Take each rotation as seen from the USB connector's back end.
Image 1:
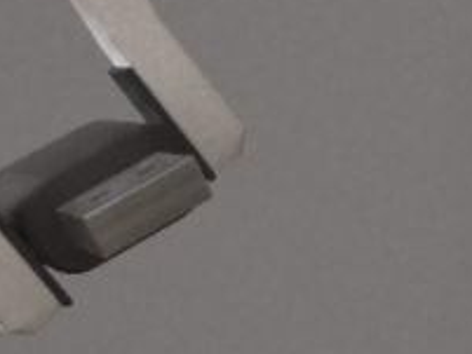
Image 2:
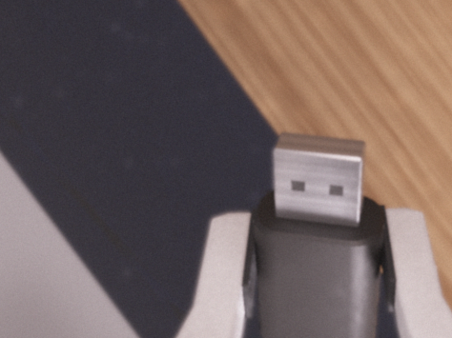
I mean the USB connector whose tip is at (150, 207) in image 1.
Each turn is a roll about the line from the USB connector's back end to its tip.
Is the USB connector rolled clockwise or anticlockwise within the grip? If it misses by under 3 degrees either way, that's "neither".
Anticlockwise
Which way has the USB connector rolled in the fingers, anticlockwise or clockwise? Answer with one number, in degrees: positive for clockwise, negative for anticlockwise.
-11
